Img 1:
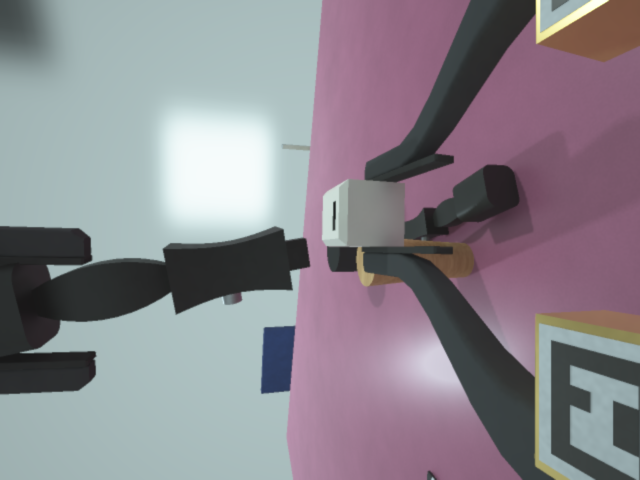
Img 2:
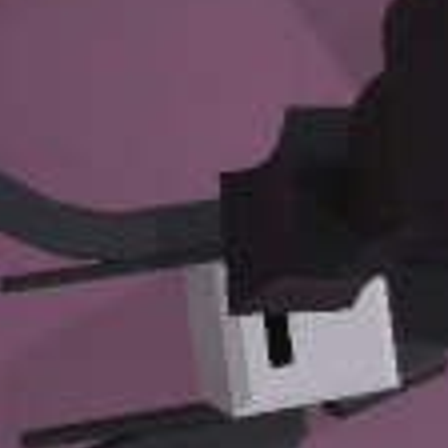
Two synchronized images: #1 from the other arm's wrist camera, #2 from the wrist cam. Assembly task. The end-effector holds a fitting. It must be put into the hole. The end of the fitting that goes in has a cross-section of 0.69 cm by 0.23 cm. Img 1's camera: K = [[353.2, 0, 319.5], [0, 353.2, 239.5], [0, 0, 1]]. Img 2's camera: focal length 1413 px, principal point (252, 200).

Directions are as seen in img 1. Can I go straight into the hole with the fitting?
Not yet. Swing the fitting's tail end 11° toward the top of the picture, pivoting on its leading end. Turn it 7° counterclockwise, as seen from its tail end. Move the fitting 9 mm toward the top of the picture and 2 mm to the far side. Then guide it straight in.
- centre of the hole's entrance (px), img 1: (334, 215)
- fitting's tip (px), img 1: (307, 251)
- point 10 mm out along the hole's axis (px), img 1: (293, 214)
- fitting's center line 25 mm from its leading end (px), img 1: (195, 272)
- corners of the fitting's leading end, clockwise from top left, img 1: (304, 237), (306, 237), (310, 267), (308, 265)
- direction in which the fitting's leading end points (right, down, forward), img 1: [0.95, -0.17, 0.25]
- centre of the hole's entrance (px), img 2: (277, 332)
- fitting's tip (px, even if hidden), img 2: (270, 250)
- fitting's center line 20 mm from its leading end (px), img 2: (330, 213)
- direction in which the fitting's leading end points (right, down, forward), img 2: [-0.24, 0.19, 0.95]
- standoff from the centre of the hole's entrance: 7 mm
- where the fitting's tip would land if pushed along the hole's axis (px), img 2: (250, 248)
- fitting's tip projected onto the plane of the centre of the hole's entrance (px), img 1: (335, 252)
